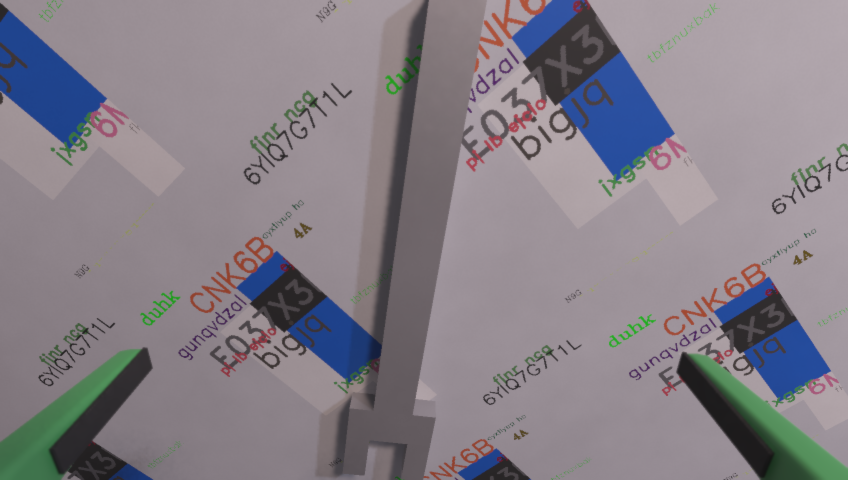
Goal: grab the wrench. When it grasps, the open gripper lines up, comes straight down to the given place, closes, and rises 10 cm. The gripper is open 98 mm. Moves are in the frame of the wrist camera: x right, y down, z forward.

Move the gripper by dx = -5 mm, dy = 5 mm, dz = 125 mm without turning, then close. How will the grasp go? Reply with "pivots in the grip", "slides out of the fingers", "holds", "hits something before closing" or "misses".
holds

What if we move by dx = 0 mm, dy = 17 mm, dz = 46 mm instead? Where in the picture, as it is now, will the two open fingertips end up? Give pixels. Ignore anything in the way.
(247, 375) and (589, 378)
